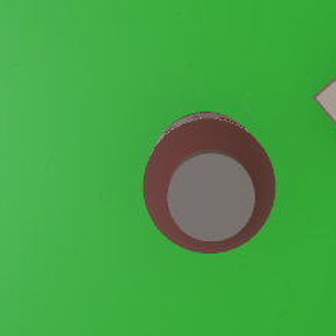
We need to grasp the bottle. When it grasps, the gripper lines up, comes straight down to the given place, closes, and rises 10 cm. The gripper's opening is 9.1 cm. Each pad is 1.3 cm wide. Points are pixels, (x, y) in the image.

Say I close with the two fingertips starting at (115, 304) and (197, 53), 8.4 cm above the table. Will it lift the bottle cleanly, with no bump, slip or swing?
No
